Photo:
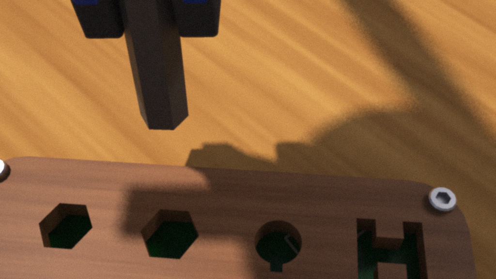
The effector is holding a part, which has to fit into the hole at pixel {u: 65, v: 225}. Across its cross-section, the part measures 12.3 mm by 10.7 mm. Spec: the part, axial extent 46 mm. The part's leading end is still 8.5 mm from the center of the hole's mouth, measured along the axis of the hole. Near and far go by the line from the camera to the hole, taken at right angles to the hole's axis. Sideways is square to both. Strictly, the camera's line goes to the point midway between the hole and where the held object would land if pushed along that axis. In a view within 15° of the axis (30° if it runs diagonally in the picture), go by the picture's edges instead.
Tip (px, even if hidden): (164, 116)
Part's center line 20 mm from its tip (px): (154, 52)
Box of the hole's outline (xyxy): [39, 203, 91, 249]
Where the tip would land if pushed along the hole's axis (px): (170, 135)
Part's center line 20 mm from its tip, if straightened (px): (148, 60)

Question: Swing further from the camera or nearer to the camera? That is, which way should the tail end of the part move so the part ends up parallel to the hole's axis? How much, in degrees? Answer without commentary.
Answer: 6 degrees nearer

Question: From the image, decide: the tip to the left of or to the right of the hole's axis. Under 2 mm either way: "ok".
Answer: Right

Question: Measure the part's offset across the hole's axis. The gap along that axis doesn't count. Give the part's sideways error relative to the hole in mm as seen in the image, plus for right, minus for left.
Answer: +32.7 mm

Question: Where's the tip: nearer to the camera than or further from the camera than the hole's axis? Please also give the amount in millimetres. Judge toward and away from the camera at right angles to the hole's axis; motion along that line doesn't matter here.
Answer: 11.5 mm further

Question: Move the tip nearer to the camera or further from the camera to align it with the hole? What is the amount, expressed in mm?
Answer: 11.5 mm nearer

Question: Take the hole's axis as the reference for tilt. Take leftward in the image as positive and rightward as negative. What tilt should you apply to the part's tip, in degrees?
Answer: -6°

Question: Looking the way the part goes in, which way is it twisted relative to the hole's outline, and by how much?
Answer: Counterclockwise, 4°

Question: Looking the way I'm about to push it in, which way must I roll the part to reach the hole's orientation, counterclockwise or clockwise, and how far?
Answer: Clockwise, 4°.
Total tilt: 9 degrees
